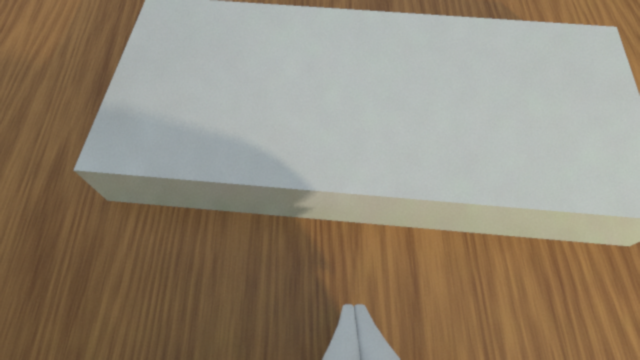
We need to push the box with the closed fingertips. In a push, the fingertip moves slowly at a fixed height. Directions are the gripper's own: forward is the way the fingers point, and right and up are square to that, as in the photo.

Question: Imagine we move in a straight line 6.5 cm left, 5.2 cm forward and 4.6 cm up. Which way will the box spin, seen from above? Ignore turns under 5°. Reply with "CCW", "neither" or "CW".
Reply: CW

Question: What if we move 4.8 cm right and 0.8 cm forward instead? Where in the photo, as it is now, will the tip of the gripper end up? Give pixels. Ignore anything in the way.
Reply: (504, 295)

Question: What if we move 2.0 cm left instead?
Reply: (285, 311)

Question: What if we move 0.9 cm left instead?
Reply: (322, 311)
